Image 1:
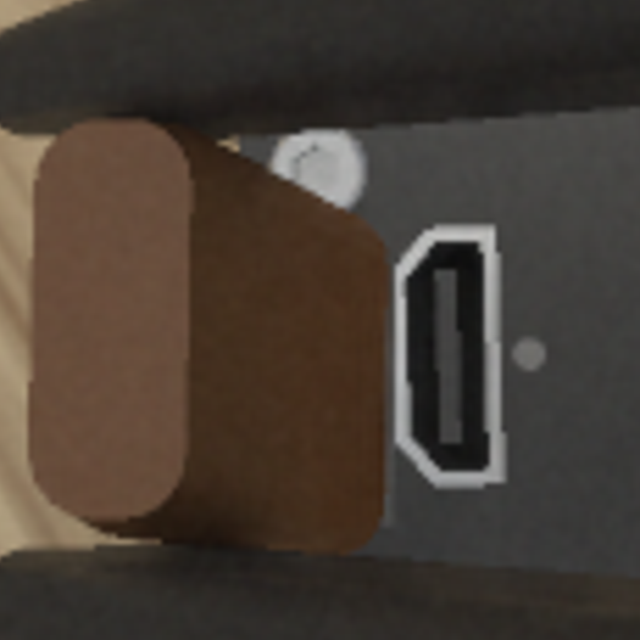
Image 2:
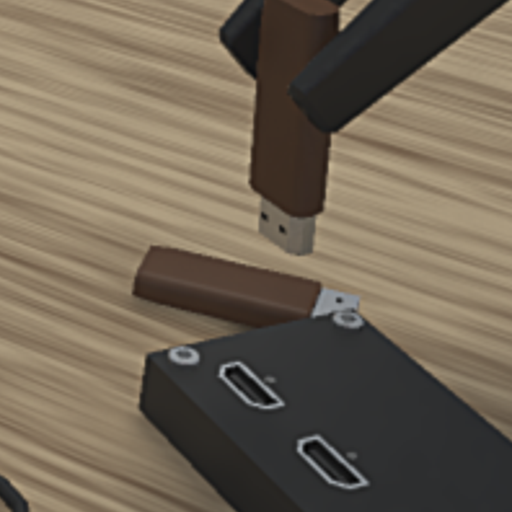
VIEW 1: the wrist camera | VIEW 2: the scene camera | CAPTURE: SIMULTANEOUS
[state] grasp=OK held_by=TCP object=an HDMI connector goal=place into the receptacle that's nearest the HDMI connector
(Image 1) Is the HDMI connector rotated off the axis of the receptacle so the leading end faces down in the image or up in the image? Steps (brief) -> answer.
Leading end at (355, 396)
30 mm back along its center line: (220, 353)
If it were straight, that would be at (247, 402)
The difference has a component of 49.4 px up in the image
At about 21.24 px/mm, that's 49.4 / 21.24 = 2.3 mm
Its tail end leans asin(2.3 / 30) = 4° that way, so its leading end points down in the image
So: down

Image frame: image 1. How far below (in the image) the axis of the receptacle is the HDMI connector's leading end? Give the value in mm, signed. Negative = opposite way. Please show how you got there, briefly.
Leading end at (355, 396), receptacle at (446, 356)
Gap along the axis ≈ 35.3 mm
Pushed straight in, it lands at (448, 390)
Its miss has a component of 33.6 px down in the image
Scale that way ≈ 15.62 px/mm
Offset = 33.6 / 15.62 = 2.2 mm
So: 2.2

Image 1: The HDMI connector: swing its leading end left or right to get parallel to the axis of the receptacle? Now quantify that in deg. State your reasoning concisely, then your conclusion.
Leading end at (355, 396)
30 mm back along its center line: (220, 353)
If it were straight, that would be at (247, 402)
The difference has a component of 28.1 px left
At about 20.66 px/mm, that's 28.1 / 20.66 = 1.4 mm
Its tail end leans asin(1.4 / 30) = 3° that way, so its leading end points right
So: left, 3 degrees

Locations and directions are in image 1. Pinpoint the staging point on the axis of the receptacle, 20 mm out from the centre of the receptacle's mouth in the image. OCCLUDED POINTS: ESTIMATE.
(396, 356)

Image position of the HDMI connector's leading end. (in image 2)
(282, 241)

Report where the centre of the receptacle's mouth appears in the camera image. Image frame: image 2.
(247, 386)

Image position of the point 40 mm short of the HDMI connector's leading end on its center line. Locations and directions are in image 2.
(298, 45)

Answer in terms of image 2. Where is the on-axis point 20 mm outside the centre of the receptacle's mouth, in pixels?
(263, 302)

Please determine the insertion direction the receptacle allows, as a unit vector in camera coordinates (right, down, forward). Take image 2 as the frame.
[-0.03, 0.85, 0.52]

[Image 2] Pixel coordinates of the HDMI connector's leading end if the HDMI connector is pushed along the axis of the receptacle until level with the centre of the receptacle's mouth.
(254, 391)
